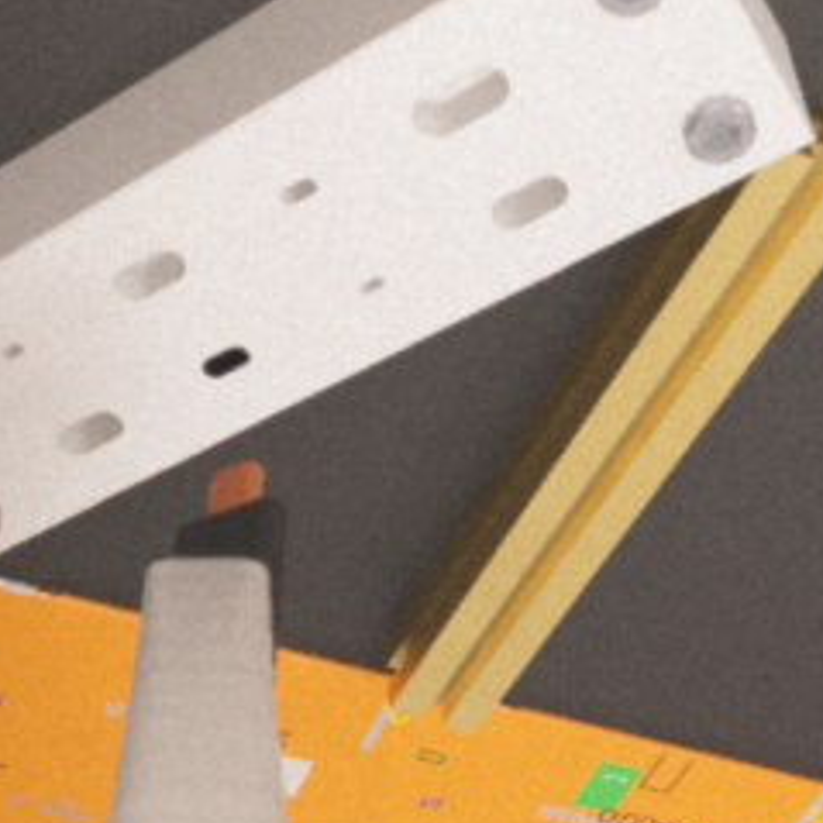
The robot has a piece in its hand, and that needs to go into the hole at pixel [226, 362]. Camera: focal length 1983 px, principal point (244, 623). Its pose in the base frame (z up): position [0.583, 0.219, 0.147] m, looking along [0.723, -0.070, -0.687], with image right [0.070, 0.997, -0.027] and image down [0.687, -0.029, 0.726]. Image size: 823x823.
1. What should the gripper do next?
Tilt the piece's rear end 3 degrees right and 2 degrees toward the camera, pivoting on its leading end. Twist it 4 degrees counterclockwise, as seen from its rear end. Shift the piece 1.3 mm left and 9.7 mm away from the camera. Then slide it straight in.
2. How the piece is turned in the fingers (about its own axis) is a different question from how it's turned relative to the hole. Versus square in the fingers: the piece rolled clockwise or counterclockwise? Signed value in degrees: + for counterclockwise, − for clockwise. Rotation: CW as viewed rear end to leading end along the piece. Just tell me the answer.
31
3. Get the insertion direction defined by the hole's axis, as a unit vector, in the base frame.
[0.00, 0.00, -1.00]
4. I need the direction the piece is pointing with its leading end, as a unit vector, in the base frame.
[-0.03, 0.05, -1.00]
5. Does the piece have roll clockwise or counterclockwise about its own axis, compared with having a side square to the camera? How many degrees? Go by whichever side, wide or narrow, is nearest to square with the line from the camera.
35 degrees counterclockwise
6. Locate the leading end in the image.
(237, 475)
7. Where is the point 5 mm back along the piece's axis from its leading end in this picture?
(232, 524)
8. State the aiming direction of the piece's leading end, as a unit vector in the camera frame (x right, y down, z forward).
[0.07, -0.75, 0.66]
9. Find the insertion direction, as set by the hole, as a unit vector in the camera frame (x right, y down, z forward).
[0.03, -0.73, 0.69]
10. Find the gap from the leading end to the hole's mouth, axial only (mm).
24.7
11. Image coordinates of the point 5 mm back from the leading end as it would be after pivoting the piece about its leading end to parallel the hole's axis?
(235, 522)
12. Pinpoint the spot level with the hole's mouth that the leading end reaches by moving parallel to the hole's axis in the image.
(246, 269)
